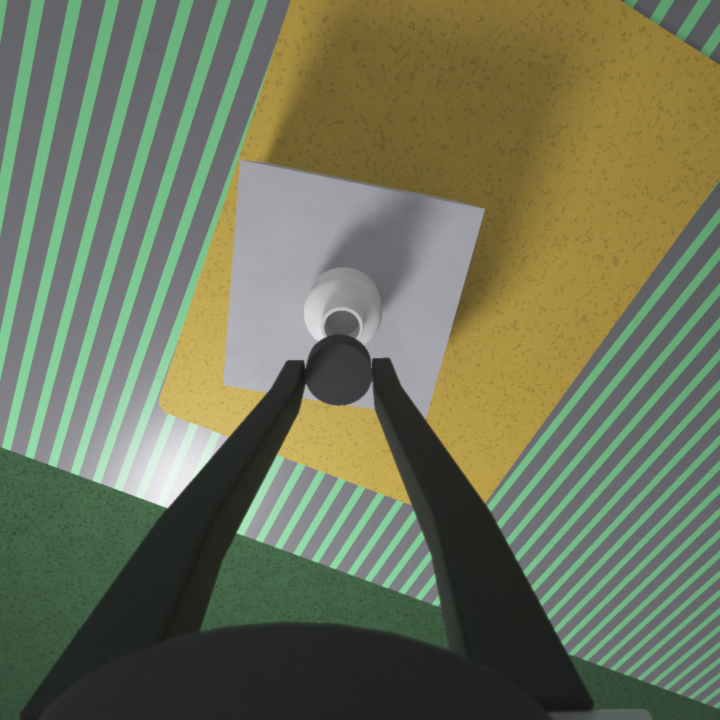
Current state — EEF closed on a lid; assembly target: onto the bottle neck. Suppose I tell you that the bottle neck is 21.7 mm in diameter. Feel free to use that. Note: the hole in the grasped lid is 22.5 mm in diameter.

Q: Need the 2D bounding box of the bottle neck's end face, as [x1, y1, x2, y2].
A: [320, 307, 362, 347]

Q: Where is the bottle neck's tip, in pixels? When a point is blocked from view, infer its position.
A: (342, 327)

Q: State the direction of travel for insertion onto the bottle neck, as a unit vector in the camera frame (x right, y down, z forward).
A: [-0.01, -0.39, 0.92]

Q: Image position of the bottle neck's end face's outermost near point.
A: (343, 307)

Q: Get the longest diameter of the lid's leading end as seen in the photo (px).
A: 64 px

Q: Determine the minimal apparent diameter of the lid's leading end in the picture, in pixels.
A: 58 px

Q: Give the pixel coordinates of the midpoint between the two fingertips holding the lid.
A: (338, 371)

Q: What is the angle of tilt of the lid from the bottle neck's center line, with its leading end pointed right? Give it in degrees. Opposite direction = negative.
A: 0

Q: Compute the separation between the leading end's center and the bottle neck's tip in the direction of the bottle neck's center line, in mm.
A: 43.2 mm

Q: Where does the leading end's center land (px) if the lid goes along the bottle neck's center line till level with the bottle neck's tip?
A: (342, 329)

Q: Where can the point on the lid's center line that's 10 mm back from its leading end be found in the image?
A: (338, 374)

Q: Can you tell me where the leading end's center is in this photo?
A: (339, 364)

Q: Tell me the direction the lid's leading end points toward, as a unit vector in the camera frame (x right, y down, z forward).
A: [-0.01, -0.39, 0.92]

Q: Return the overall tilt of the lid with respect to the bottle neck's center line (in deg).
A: 0 degrees
